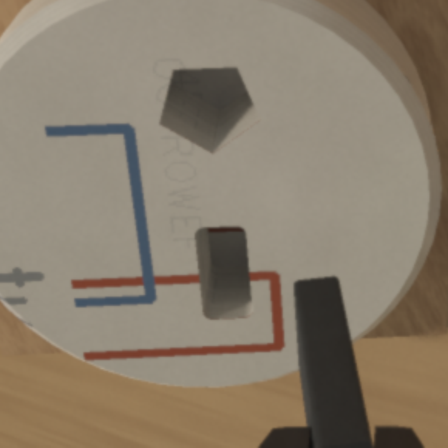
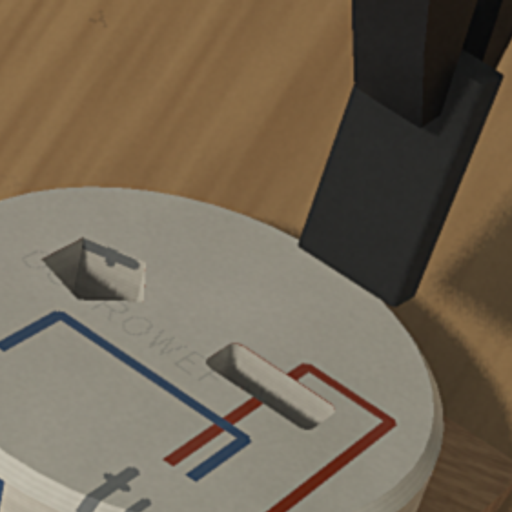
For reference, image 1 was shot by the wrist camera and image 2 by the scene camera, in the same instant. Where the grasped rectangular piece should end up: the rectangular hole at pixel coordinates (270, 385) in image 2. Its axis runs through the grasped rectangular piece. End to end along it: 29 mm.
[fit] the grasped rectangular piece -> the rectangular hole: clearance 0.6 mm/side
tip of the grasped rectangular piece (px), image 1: [318, 323]
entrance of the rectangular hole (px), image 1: [224, 273]
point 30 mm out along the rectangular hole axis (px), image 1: [203, 430]
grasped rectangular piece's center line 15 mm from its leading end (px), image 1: [331, 403]
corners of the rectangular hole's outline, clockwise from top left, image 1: [193, 227], [245, 225], [253, 317], [203, 320]
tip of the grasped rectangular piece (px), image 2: [356, 270]
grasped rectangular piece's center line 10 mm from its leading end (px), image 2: [384, 197]
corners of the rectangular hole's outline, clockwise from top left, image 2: [201, 362], [235, 340], [339, 409], [307, 433]
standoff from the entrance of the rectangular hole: 11.6 mm
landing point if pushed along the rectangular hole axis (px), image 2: [331, 345]
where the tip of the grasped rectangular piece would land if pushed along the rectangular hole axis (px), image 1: [318, 270]
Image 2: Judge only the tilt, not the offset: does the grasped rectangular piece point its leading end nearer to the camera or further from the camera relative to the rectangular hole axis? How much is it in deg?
5° nearer
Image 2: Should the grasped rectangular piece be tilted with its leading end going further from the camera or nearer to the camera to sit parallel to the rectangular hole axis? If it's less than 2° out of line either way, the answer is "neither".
further
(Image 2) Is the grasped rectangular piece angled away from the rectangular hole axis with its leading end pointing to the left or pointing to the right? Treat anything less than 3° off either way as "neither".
neither
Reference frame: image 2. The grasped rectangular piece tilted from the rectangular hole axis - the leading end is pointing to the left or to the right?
left
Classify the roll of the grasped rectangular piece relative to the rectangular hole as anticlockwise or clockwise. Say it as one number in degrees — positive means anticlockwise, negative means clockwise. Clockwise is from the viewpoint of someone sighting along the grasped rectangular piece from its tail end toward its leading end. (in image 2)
0
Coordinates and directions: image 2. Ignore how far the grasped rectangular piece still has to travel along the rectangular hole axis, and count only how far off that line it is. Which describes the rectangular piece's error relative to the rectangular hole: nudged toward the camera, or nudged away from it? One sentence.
It's nudged away from the camera.
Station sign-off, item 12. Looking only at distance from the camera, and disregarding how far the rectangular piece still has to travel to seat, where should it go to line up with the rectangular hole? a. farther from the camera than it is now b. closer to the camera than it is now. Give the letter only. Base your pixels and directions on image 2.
b
